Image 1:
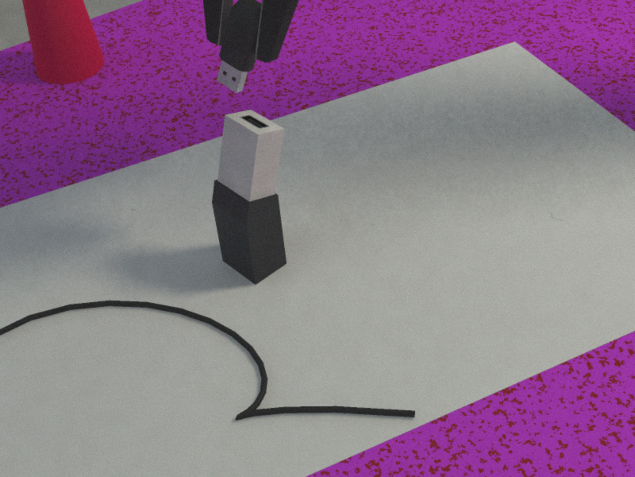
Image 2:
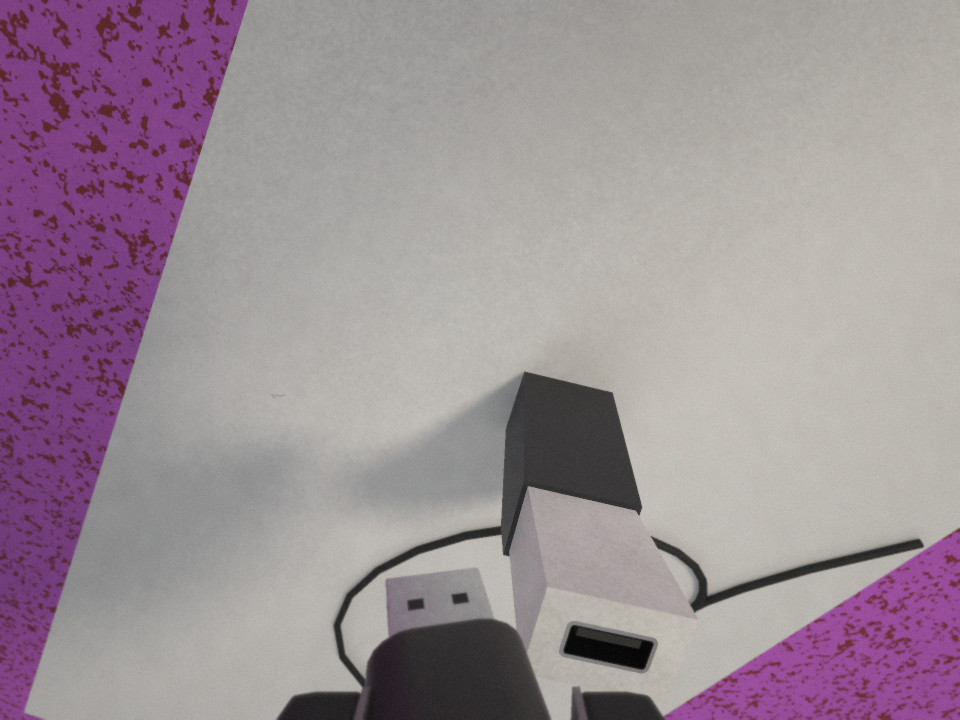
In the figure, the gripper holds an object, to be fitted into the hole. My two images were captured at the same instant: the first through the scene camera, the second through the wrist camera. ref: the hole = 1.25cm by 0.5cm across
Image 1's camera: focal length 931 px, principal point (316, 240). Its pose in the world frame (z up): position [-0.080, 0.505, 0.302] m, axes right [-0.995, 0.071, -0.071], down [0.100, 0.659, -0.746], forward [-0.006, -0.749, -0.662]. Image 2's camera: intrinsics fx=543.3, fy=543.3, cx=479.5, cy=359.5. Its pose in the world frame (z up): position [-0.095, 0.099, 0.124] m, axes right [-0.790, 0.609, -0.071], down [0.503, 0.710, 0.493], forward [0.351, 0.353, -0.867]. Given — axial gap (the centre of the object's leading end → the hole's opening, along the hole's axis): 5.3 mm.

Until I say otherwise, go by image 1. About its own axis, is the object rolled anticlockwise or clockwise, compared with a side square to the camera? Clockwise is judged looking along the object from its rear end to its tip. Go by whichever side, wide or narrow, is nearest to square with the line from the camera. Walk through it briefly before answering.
Across its tip, its midline runs from (219, 79) to (239, 92)
Square to the camera, that would run from (216, 81) to (242, 89)
So it's rolled about 31° clockwise
Answer: Clockwise
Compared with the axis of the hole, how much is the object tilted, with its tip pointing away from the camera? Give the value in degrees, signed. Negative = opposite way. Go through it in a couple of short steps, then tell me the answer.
If it were straight, the object would be seen about 69° from end-on
It's seen about 61° from end-on
Its rear end leans 69 - 61 = 8° nearer to the camera, so its tip points further from the camera
Answer: 8
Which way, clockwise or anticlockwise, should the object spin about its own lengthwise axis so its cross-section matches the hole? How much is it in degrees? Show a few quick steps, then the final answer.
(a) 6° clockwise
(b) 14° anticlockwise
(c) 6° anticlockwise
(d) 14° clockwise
Across its tip, its midline runs from (219, 79) to (239, 92)
Matched to the hole, that would run from (221, 78) to (237, 92)
So it's rolled about 14° anticlockwise
Answer: d
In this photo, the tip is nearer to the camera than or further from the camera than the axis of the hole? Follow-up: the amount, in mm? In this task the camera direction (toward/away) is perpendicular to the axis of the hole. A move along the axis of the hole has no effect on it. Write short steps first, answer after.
Image 1: tip at (229, 85), hole at (254, 121)
Image 2: tip at (432, 586), hole at (608, 647)
Let g be the gap along the axis, d the offset away from image 1's camera, and s the offset to the right in image 1
s ≈ -12.9 mm
In image 1 it looks 14.5 mm out along the axis: 0.92 g + 0.38 d + 0.01 s = 14.5
In image 2 it looks -11.8 mm out along the axis: 0.67 g - 0.72 d - 0.21 s = -11.8
Solving: g = 5.5 mm, d = 25.2 mm
Answer: Further, 25.2 mm
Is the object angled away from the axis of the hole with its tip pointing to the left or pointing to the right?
Left
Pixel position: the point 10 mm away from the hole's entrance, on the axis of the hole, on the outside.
(257, 100)
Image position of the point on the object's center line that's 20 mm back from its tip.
(240, 46)
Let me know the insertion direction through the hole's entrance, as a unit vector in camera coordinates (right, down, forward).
[-0.15, 0.86, 0.49]
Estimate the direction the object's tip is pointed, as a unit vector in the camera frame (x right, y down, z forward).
[-0.29, 0.75, 0.59]
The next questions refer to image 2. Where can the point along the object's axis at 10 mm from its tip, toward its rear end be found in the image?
(443, 644)
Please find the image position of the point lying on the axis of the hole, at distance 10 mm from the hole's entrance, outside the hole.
(626, 705)
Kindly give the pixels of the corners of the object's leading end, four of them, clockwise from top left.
(385, 577), (478, 565), (478, 595), (386, 607)
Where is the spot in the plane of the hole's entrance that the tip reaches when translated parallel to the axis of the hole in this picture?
(436, 562)
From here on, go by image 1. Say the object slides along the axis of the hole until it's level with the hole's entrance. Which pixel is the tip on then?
(228, 96)
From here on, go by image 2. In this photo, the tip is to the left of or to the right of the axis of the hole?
Left
